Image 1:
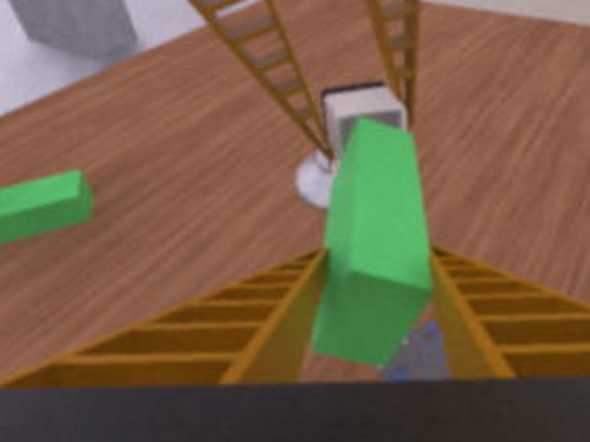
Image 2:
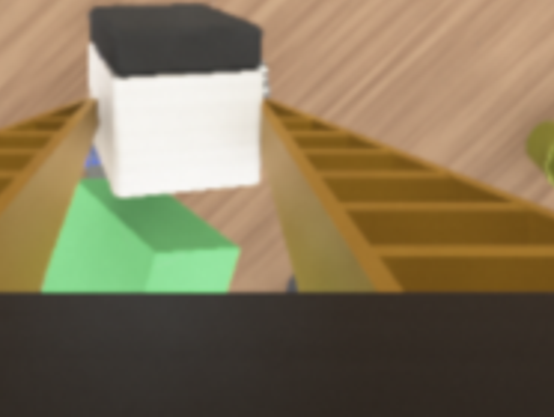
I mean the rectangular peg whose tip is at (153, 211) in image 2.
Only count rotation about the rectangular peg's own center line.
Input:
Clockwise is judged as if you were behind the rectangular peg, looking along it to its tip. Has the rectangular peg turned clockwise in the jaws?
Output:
Yes

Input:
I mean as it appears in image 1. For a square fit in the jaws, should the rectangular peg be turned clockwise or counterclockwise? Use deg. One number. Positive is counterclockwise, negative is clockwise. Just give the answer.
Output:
22

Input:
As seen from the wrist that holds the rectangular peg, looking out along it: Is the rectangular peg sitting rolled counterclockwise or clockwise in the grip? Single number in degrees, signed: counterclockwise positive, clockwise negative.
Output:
-22
